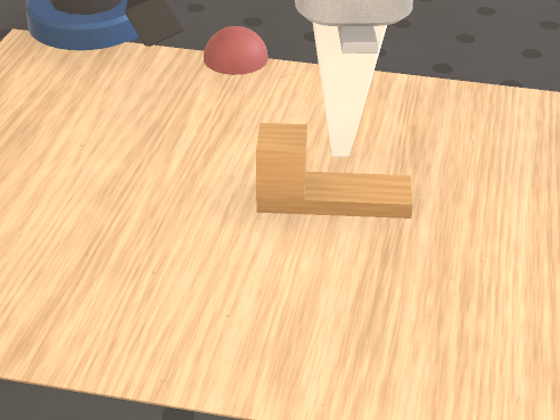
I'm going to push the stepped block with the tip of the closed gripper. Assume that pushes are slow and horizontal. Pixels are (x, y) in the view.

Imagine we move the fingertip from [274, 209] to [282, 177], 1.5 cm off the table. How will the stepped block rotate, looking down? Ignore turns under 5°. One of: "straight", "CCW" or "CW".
CW

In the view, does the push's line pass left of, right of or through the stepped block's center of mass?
Left of it

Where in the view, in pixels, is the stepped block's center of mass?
[308, 177]

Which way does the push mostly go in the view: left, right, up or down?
up
